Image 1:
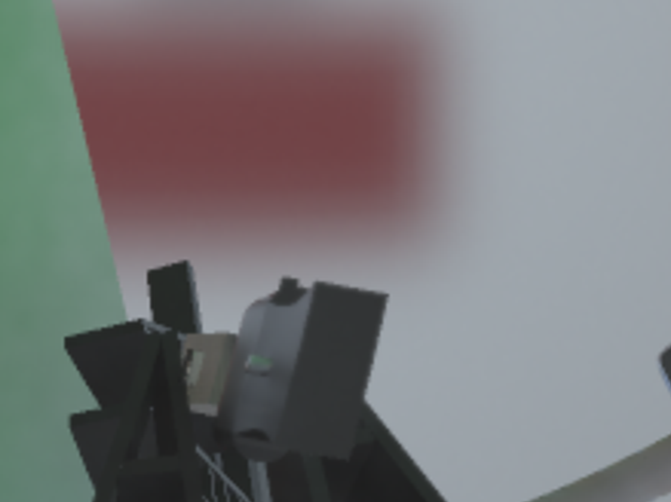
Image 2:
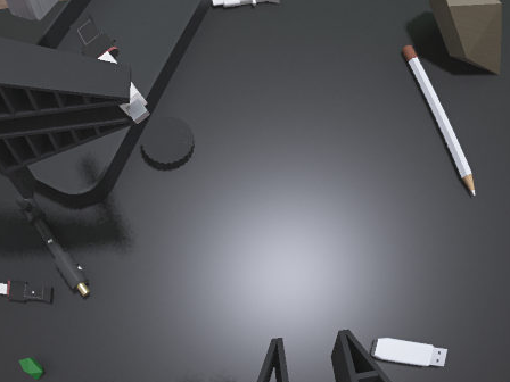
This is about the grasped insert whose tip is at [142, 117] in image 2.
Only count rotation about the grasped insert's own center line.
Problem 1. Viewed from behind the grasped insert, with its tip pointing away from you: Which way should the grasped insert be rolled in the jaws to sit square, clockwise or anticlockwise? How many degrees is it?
Anticlockwise, 20°
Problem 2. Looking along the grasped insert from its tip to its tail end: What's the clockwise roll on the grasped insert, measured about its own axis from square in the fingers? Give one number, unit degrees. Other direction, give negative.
-20
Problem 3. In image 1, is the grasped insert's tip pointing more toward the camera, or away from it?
Away
